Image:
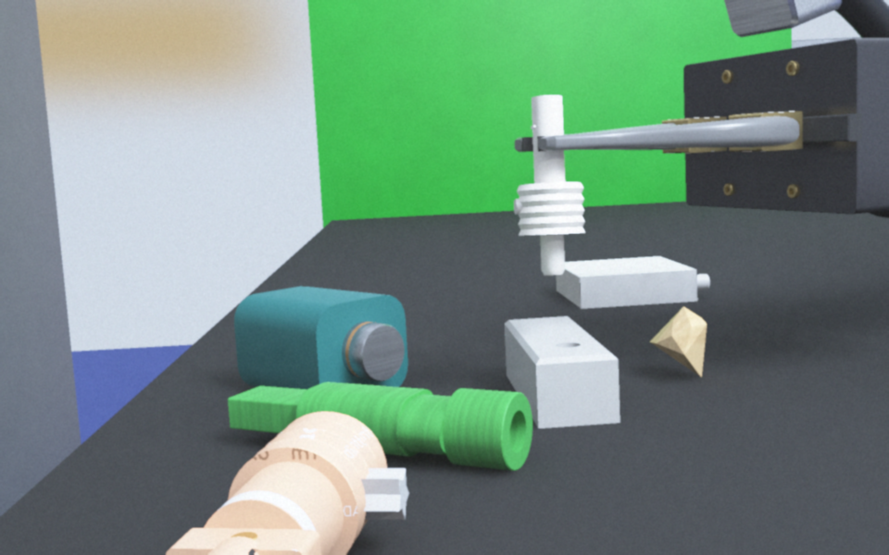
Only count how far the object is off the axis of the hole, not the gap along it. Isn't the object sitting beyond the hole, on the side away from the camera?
Yes

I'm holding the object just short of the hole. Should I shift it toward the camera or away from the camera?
I should shift it toward the camera.

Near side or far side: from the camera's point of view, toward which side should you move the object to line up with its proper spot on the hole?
Near side

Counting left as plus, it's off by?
3.9 mm

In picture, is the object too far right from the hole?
No

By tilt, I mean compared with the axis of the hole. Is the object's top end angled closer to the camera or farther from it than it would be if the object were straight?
It's angled farther from the camera.

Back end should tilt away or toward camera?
toward
